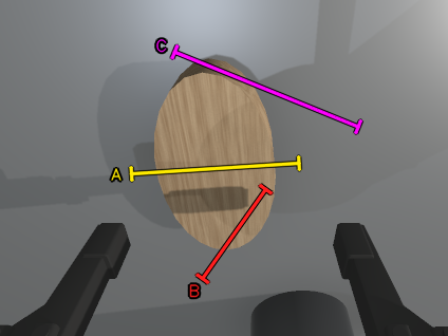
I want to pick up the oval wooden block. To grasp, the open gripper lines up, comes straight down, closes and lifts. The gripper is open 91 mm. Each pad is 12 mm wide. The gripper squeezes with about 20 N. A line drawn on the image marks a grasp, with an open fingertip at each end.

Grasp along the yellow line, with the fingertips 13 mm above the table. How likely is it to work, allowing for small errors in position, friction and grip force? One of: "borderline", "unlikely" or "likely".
likely
